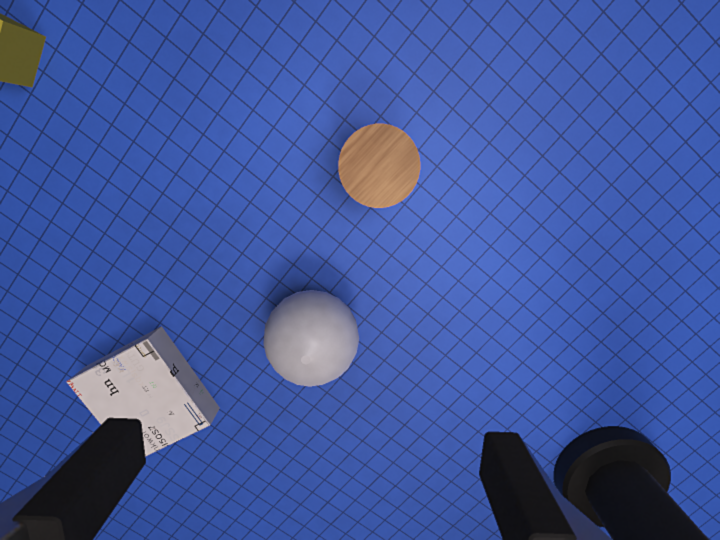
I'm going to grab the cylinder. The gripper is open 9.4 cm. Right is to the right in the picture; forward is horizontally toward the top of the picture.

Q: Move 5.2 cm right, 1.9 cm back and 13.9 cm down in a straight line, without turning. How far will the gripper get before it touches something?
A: All the way
